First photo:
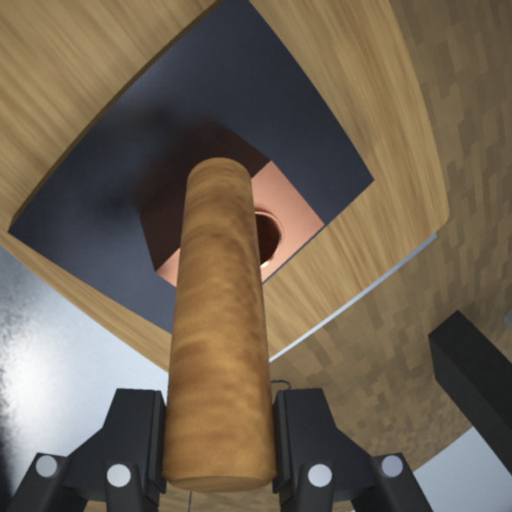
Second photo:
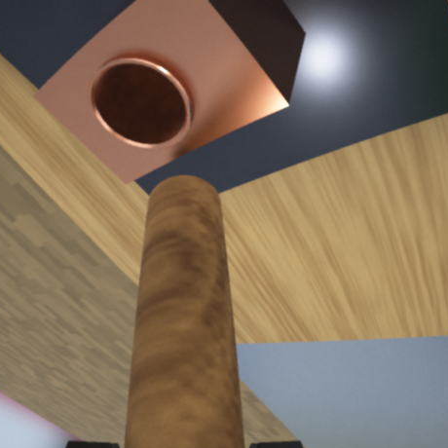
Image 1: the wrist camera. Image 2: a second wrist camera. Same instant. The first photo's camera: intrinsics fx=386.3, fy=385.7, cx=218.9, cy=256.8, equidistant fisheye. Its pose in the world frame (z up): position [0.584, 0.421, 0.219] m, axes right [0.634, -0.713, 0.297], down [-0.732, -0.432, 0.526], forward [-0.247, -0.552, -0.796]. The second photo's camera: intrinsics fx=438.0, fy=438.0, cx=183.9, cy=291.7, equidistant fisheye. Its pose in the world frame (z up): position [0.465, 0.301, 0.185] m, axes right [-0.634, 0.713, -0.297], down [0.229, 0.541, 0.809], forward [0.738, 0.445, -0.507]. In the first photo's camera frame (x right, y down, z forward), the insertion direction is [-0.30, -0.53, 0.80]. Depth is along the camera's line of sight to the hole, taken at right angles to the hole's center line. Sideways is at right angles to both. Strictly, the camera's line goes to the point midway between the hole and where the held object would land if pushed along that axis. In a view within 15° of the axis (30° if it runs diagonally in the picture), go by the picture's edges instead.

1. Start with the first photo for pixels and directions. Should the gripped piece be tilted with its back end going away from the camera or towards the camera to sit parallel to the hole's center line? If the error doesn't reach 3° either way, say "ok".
ok

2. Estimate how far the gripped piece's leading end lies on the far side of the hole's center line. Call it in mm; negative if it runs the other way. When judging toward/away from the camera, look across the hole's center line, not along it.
-37.5

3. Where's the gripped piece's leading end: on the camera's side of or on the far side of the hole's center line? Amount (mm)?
camera's side, 37.5 mm
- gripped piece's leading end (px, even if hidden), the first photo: [219, 182]
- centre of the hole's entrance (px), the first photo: [250, 244]
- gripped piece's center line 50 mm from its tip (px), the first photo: [219, 277]
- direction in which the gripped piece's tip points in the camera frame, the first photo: [0.00, -0.72, 0.70]
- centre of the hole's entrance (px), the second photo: [137, 107]
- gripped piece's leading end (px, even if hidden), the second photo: [184, 203]
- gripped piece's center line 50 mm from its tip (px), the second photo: [184, 311]
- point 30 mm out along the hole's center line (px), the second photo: [95, 169]
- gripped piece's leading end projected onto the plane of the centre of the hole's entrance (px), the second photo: [187, 195]
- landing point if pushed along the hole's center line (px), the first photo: [216, 178]

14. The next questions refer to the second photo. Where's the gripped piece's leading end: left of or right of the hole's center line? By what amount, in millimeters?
right, 28.3 mm

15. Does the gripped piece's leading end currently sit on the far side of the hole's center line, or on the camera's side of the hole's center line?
far side

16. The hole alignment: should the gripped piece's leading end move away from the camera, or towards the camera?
towards
